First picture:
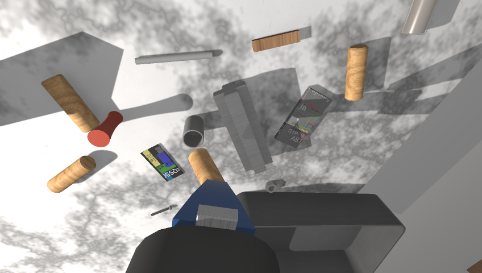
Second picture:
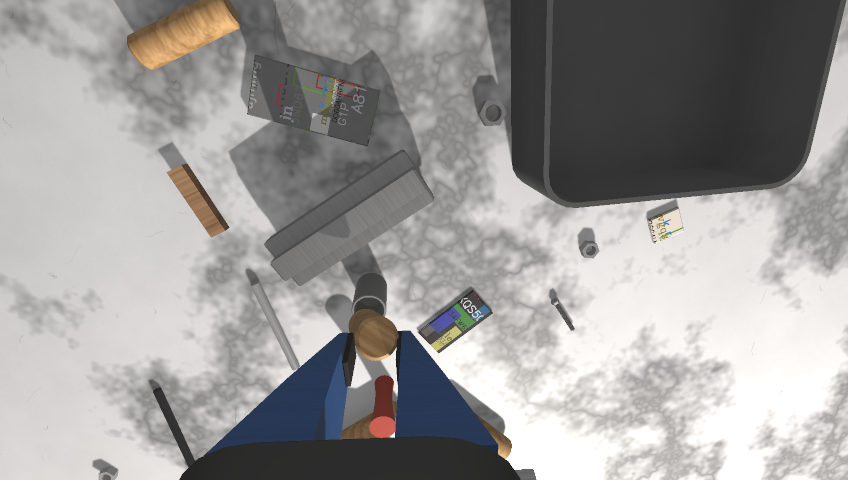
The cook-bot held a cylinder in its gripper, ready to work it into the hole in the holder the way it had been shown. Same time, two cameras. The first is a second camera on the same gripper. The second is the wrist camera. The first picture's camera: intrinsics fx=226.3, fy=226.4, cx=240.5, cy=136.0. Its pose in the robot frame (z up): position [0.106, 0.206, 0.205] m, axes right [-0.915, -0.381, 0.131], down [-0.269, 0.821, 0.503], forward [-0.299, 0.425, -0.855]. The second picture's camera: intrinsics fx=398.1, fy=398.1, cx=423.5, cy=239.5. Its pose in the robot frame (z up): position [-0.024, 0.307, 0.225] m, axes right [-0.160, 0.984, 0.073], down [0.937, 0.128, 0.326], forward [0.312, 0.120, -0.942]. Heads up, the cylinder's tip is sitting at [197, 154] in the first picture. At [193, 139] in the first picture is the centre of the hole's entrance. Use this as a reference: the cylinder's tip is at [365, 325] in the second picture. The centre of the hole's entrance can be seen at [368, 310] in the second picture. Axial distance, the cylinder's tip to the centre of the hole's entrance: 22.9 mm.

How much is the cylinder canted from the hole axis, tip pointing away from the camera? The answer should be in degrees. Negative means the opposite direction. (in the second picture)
26
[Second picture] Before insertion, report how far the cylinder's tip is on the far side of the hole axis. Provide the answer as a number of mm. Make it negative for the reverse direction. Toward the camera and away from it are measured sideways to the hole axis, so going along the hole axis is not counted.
-4.6
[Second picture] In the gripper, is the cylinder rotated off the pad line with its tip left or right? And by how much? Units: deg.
13 degrees left
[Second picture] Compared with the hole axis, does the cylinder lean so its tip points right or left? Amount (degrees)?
6 degrees left
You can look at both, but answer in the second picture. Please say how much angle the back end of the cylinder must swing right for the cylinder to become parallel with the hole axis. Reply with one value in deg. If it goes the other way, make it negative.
-6
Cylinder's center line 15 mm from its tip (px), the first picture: [204, 168]
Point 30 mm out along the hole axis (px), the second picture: [365, 341]
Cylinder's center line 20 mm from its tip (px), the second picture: [369, 330]
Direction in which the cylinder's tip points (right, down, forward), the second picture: [-0.23, 0.11, 0.97]
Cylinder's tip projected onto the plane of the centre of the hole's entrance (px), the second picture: [368, 303]
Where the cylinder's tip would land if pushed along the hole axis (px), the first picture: [198, 139]
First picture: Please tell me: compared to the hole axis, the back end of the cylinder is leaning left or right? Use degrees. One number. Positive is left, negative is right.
-24
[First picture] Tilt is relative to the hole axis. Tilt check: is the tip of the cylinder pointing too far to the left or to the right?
left
